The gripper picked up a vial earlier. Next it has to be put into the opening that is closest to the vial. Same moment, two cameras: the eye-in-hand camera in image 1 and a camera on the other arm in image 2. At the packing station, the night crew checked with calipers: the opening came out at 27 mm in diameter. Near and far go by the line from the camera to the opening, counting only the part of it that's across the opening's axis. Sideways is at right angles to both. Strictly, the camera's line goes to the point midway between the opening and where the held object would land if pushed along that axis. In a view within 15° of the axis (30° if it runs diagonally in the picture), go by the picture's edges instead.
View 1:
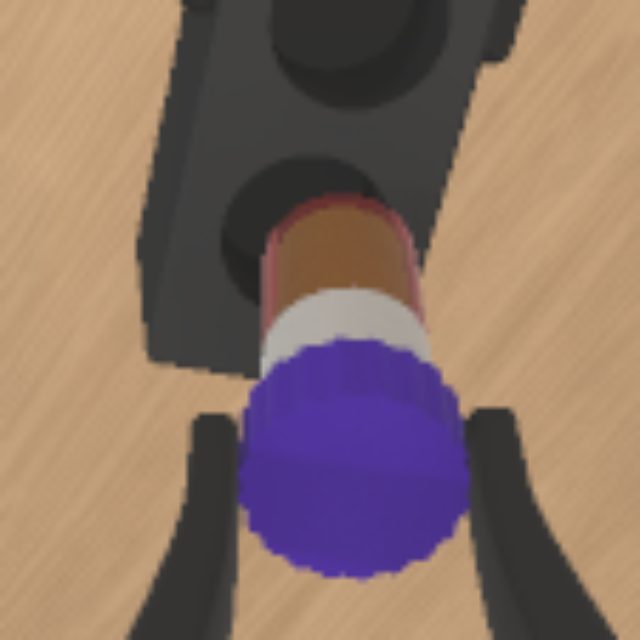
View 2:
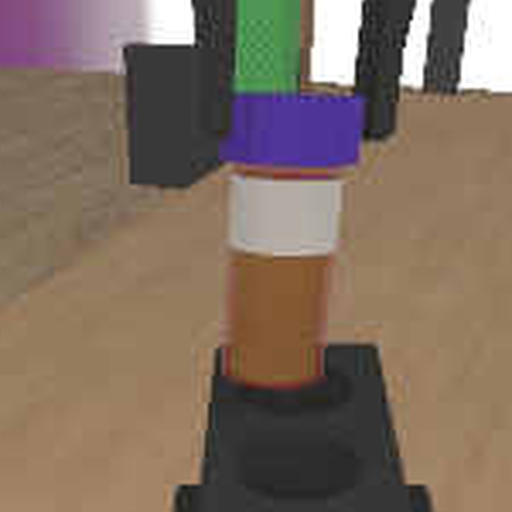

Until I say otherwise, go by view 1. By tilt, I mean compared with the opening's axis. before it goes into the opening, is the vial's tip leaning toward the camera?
yes
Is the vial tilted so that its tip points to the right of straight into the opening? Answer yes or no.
yes
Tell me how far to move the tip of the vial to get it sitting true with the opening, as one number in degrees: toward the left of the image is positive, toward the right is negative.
9°
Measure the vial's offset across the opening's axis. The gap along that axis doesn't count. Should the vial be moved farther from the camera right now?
No
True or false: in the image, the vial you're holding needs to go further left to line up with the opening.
True
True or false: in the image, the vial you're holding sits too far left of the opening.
False
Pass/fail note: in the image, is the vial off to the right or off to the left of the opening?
Off to the right
